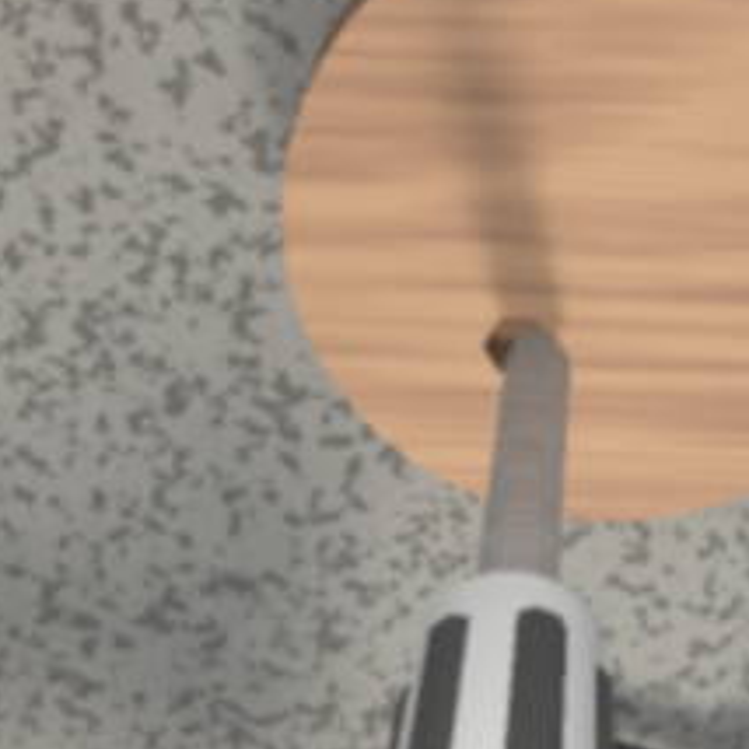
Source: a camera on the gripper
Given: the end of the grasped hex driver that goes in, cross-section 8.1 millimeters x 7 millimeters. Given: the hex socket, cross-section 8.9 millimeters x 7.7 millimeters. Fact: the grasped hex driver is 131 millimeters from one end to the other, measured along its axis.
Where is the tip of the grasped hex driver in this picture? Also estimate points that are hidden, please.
[538, 357]
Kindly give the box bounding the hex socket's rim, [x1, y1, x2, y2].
[483, 318, 550, 374]
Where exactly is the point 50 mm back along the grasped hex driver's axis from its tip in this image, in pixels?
[521, 540]
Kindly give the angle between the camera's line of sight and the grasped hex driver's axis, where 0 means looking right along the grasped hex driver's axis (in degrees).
21 degrees
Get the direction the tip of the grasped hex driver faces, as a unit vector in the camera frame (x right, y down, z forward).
[0.04, -0.44, 0.90]
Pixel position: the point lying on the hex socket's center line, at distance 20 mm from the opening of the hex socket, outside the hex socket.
[517, 421]
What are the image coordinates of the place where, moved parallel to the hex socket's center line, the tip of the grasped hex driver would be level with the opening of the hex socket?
[538, 348]
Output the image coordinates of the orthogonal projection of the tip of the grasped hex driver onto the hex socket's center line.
[517, 355]
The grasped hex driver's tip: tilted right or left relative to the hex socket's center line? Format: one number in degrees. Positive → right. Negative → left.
3
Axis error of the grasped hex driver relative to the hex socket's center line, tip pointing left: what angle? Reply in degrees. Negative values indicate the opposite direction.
-3
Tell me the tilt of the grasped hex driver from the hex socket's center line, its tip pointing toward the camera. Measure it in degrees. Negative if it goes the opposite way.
-5
